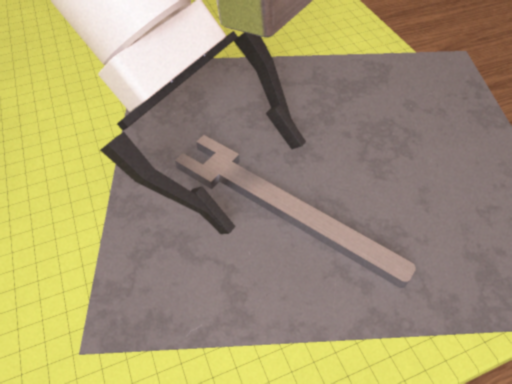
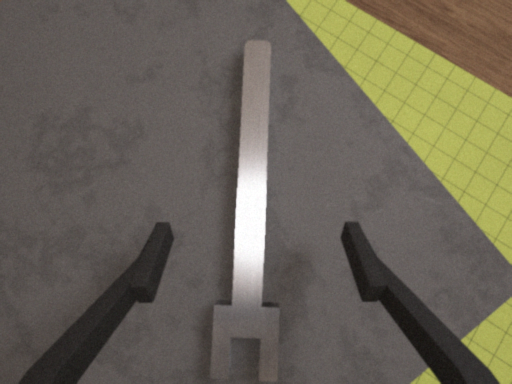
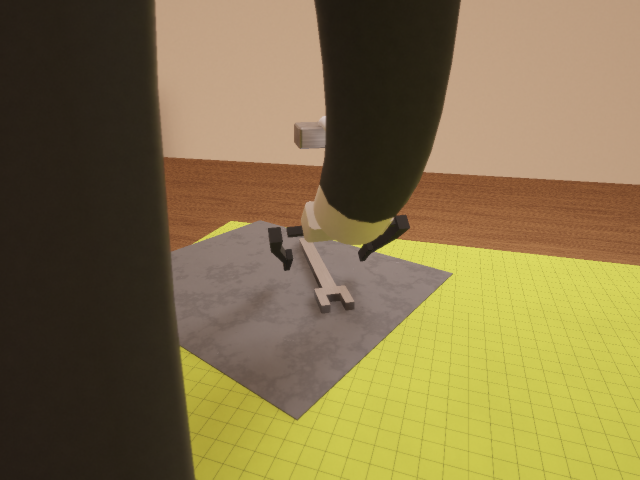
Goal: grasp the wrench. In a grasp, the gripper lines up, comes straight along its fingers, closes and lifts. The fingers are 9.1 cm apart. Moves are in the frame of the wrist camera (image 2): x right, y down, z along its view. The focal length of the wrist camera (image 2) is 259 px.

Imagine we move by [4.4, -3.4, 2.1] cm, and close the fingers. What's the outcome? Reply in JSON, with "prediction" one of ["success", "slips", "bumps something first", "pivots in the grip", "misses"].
{"prediction": "bumps something first"}

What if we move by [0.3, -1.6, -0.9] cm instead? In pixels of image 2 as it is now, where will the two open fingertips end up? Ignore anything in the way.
[173, 201] and [355, 200]

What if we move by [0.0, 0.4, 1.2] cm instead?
[179, 233] and [335, 233]

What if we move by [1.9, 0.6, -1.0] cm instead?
[204, 245] and [387, 244]
